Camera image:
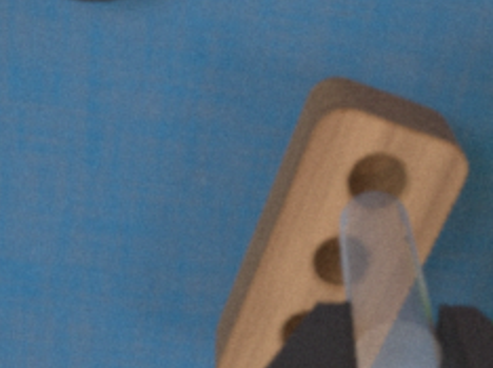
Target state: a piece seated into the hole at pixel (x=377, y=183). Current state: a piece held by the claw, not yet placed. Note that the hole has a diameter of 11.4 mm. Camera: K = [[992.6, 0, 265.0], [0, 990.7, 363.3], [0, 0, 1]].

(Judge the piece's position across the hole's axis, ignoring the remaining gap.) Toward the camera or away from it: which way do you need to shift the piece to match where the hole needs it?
Away

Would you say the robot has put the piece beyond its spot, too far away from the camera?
No

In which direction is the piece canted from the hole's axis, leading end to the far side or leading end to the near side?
Far side

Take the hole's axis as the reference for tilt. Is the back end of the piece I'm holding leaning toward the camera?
Yes.

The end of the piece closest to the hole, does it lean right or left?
It leans right.

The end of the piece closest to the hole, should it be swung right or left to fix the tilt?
It should be swung left.

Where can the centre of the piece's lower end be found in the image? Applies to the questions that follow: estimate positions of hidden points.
(373, 221)

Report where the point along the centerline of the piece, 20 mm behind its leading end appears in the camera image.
(383, 281)

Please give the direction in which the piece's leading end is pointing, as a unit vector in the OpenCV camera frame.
[0.02, -0.54, 0.84]

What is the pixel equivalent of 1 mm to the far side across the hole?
4.8

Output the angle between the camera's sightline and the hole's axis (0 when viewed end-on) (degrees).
24.5

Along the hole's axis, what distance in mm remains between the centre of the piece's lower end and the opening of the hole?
37.2 mm

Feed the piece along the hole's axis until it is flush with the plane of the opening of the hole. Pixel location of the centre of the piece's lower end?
(350, 135)

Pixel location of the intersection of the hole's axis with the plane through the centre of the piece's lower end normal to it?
(404, 276)

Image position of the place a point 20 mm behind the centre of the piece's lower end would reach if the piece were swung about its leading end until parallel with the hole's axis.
(390, 283)
